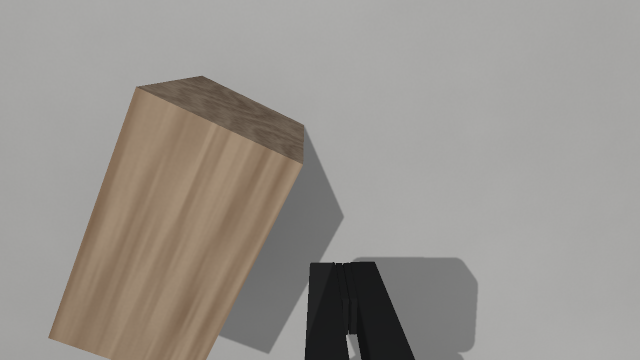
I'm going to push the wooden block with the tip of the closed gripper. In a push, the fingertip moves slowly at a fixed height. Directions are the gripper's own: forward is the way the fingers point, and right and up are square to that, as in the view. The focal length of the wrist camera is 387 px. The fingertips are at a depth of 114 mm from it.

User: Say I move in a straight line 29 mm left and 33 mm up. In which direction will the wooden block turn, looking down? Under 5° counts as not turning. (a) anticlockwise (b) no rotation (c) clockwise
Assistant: a

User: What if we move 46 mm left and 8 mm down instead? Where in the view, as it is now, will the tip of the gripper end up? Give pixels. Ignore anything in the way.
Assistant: [187, 304]

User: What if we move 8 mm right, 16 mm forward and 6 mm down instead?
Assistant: [362, 268]
